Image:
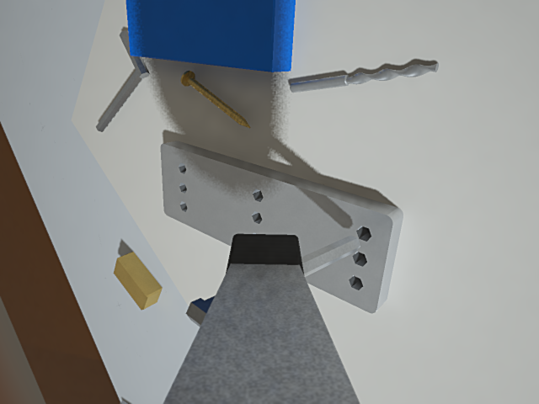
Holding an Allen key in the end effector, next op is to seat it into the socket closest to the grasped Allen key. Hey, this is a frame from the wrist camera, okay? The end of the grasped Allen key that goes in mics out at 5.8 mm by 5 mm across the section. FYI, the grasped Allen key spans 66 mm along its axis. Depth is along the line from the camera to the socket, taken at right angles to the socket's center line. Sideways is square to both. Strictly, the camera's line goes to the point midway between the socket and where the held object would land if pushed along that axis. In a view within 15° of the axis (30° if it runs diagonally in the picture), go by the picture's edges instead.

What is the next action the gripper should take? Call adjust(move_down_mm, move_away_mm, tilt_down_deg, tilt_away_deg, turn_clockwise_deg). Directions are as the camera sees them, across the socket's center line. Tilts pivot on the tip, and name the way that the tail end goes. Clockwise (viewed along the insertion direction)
adjust(-0.6, -0.9, 6, -1, 3)
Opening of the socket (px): (363, 233)
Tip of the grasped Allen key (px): (353, 243)
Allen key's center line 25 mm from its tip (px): (307, 265)
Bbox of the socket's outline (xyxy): [356, 226, 371, 241]
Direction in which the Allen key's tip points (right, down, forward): [0.71, -0.19, 0.68]
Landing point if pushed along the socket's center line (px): (363, 236)
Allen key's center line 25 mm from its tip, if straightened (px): (313, 272)
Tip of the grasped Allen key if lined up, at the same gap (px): (354, 240)
